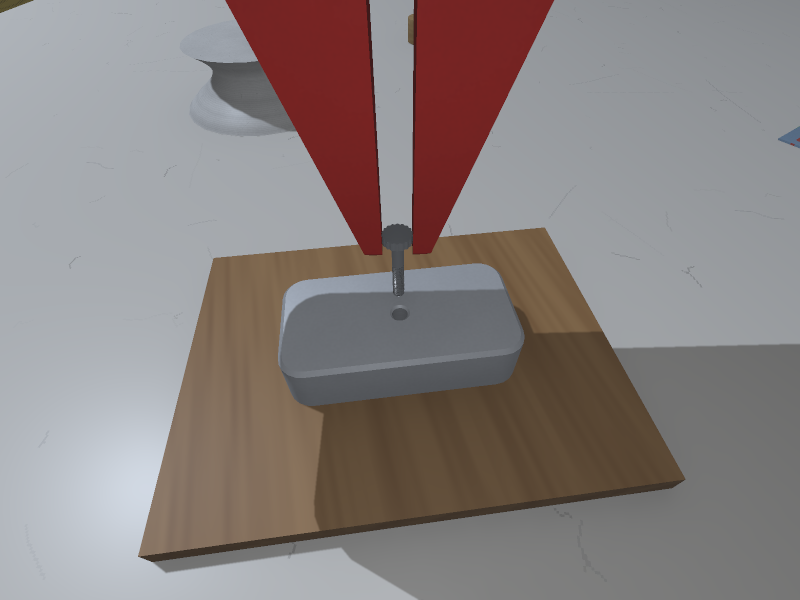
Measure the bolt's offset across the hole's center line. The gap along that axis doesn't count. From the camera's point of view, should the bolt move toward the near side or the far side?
Toward the near side.
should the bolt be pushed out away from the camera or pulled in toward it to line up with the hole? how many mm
pulled in toward the camera, 5.2 mm
